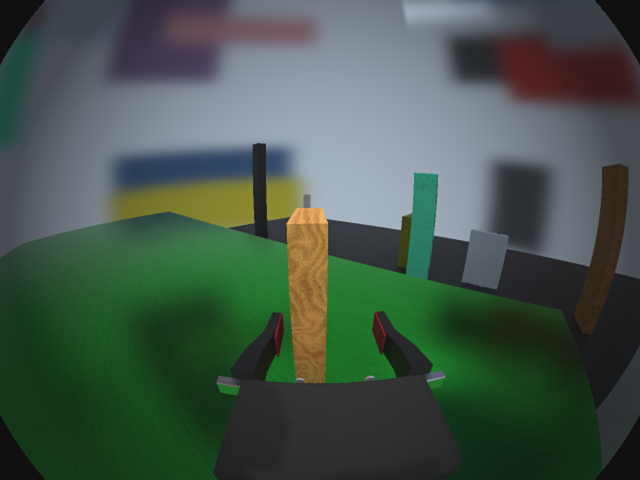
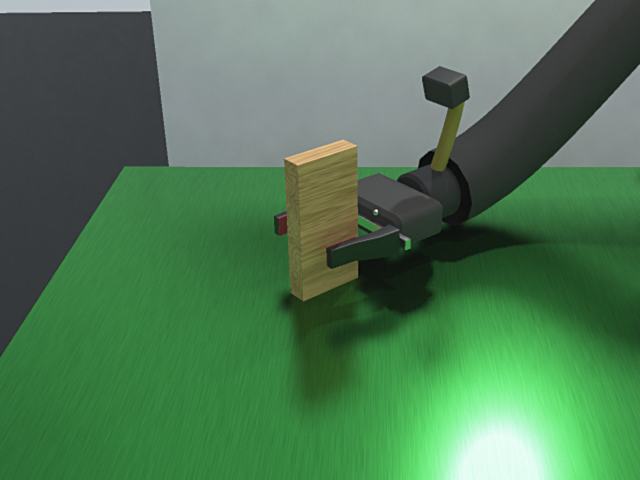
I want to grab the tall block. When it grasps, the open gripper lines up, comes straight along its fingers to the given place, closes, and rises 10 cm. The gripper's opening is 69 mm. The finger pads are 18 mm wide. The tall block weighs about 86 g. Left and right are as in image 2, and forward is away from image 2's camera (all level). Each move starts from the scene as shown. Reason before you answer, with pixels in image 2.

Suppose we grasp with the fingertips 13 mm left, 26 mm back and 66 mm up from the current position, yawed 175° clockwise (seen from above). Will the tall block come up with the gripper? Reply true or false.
Open fingertips: (255, 172) and (310, 197)
Their height above the table: 108 mm
Way in: clear.
Between the pads: nothing. They close 8 mm short of it.
Answer: false

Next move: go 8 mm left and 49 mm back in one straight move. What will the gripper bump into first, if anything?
Path of the gripper's tip: (301, 241) to (291, 270)
Height above the table: 42 mm to 42 mm
After 28 mm, the body of the gripper hits the tall block at (357, 231).
Answer: The tall block

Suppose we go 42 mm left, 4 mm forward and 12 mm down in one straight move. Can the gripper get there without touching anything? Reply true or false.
Path of the gripper's tip: (301, 241) to (253, 252)
Height above the table: 42 mm to 30 mm
After 18 mm, a finger hits the tall block at (306, 270).
Answer: false

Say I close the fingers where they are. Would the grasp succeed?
Open fingertips: (279, 227) and (326, 256)
Their height above the table: 42 mm
Way in: clear.
The fingers overlap it by 44 mm from their tips.
Width at the pads: 19 mm
Once gripped, the pads press on it head-on.
Weight: about 86 g
Center of mass: (323, 221)
The pads can hold that.
Answer: Yes.

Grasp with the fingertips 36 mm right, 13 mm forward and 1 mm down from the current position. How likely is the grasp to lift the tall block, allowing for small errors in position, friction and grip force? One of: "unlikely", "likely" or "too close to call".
Open fingertips: (319, 220) and (368, 248)
Their height above the table: 42 mm
Way in: clear.
The fingers overlap it by 8 mm from their tips.
Width at the pads: 18 mm
Once gripped, the pads press on it head-on.
Weight: about 86 g
Center of mass: (323, 221)
The pads can hold that.
Answer: likely

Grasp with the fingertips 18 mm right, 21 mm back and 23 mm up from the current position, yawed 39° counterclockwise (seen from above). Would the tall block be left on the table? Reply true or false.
Open fingertips: (281, 224) and (362, 231)
Their height above the table: 66 mm
Way in: clear.
The fingers overlap it by 48 mm from their tips.
Width at the pads: 40 mm
Once gripped, the pads press on it head-on.
Weight: about 86 g
Center of mass: (323, 221)
The pads can hold that.
Answer: false
